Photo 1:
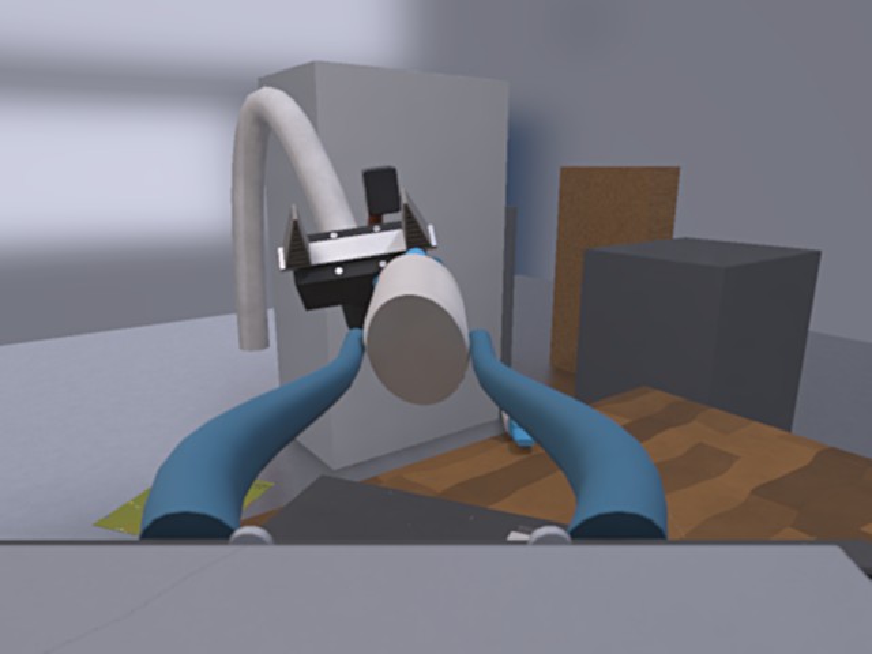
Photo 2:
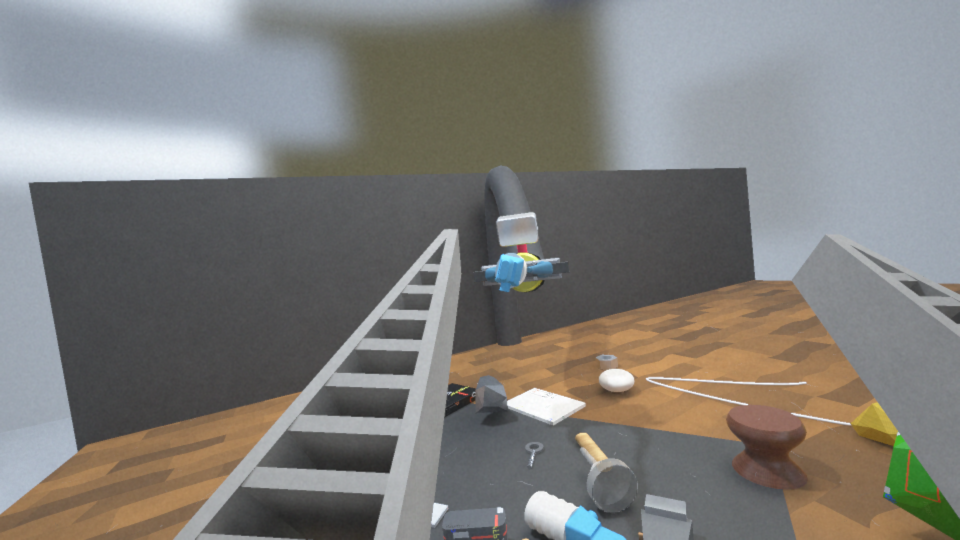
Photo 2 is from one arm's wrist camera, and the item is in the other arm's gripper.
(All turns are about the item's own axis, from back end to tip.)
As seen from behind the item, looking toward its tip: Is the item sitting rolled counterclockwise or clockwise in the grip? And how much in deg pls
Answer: counterclockwise, 19.2°
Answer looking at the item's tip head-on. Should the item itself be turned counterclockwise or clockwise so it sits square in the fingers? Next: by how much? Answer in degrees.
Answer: counterclockwise, 19.2°
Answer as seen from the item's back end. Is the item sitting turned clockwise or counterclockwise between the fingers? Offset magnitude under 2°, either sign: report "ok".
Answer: counterclockwise
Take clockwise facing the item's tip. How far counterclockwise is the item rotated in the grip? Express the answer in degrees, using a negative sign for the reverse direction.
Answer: -19.2
